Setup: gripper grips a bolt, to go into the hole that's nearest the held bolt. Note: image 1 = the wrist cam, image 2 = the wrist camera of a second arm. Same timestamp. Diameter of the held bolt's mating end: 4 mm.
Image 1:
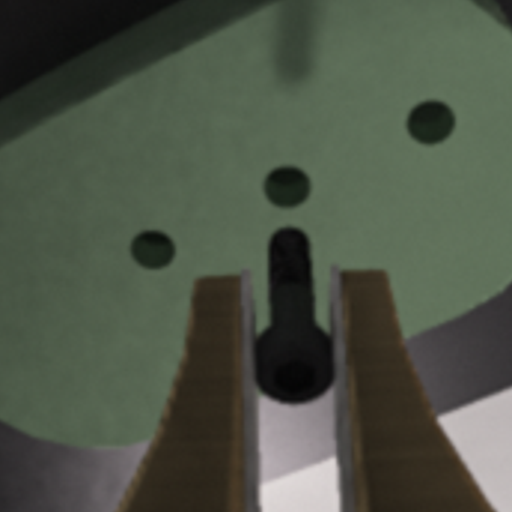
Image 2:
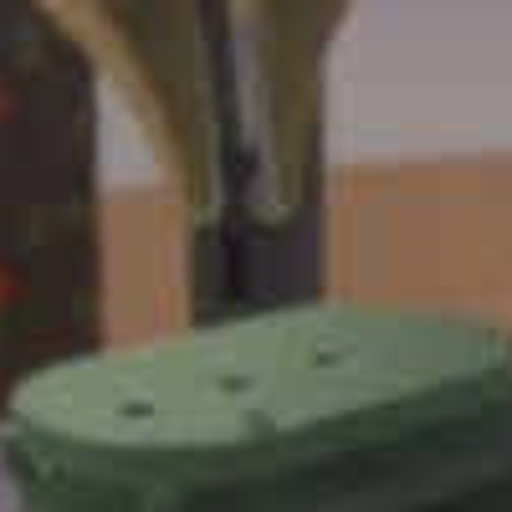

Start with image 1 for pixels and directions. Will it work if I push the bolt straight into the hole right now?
Yes. It's lined up and straight, so push it straight in.
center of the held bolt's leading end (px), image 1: (289, 243)
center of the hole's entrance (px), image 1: (287, 187)
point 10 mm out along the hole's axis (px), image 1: (289, 238)
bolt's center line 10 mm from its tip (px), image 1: (291, 306)
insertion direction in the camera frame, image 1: [-0.03, -0.61, 0.79]
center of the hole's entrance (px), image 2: (235, 384)
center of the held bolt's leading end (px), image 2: (234, 301)
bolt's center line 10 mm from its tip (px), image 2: (234, 224)
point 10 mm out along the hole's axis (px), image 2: (234, 308)
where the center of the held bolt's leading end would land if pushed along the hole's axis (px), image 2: (235, 384)
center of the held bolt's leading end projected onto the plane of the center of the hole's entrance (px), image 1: (286, 187)
